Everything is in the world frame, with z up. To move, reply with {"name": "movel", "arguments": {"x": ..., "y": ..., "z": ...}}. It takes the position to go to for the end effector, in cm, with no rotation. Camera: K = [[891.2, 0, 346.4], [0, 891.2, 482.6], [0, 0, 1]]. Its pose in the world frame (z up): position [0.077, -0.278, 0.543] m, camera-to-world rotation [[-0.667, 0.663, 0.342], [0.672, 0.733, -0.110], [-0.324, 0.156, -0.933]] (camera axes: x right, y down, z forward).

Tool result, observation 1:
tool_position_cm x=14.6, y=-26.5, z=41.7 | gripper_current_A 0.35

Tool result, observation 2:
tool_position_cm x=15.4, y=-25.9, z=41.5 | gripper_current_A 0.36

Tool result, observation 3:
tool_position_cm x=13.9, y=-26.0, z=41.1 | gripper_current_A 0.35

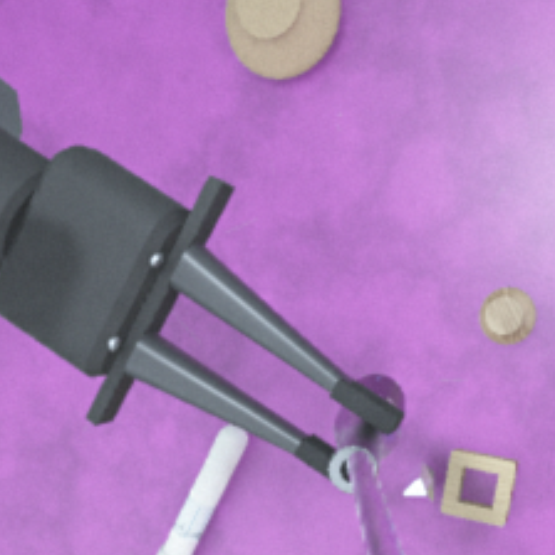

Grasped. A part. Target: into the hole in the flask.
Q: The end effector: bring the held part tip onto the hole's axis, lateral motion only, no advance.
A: {"name": "movel", "arguments": {"x": 14.3, "y": -25.9, "z": 41.1}}
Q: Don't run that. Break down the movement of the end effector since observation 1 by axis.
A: x=-0.7, y=0.5, z=-0.6
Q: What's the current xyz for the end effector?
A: x=13.9, y=-26.0, z=41.1
